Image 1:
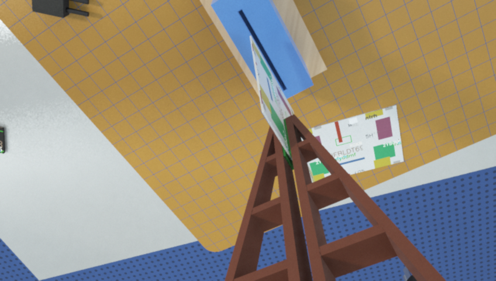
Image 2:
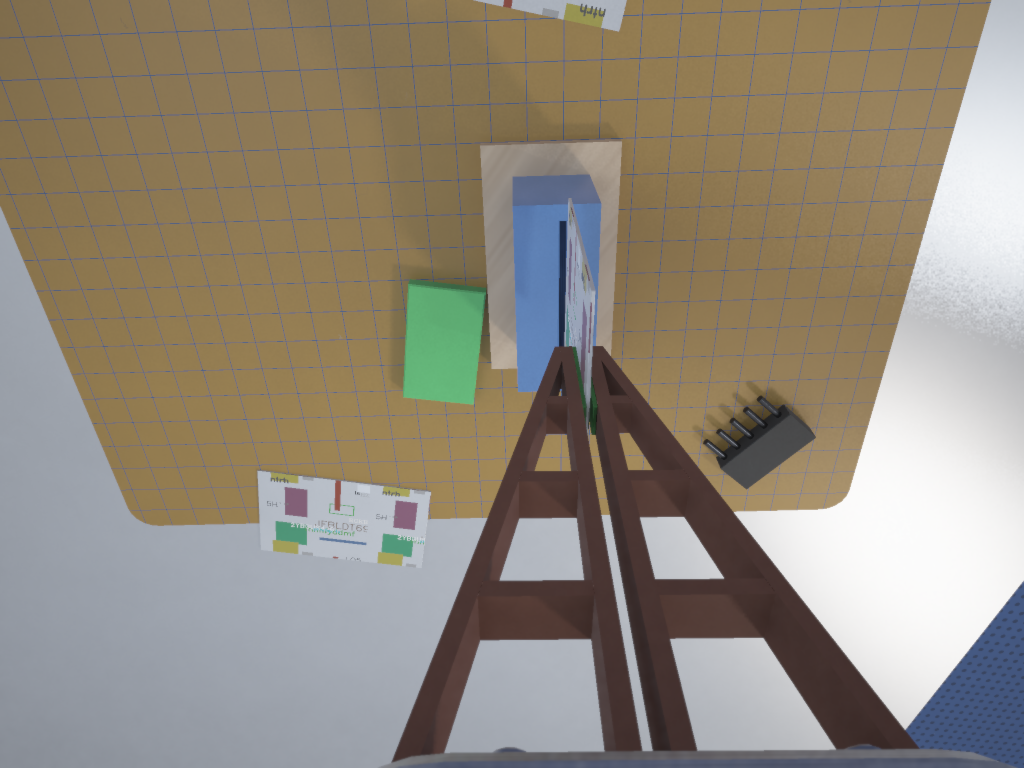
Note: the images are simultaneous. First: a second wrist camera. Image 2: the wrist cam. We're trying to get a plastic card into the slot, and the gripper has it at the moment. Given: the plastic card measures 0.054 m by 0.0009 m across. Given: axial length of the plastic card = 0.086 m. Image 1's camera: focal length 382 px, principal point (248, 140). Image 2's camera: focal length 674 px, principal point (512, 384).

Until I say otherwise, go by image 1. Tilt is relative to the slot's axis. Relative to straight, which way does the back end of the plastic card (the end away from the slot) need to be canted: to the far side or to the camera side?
Camera side

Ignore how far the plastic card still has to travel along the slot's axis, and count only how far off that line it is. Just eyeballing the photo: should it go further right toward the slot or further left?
It should go further left.

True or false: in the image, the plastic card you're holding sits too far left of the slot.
False

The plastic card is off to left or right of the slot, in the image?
Right

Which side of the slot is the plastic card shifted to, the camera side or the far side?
The far side, 10.6 mm.

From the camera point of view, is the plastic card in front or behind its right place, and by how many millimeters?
Behind, 10.6 mm

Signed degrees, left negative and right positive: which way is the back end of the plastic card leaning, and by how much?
+2°

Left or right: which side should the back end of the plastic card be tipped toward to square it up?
Left
